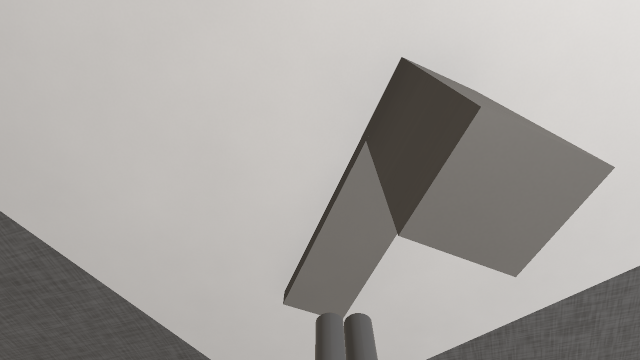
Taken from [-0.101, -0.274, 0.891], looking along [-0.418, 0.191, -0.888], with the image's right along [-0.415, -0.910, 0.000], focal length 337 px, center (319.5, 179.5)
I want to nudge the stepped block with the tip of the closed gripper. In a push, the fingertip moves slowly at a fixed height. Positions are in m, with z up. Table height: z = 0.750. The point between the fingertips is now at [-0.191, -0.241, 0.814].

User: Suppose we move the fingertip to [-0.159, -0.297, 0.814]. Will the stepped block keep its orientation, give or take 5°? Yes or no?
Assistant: Yes
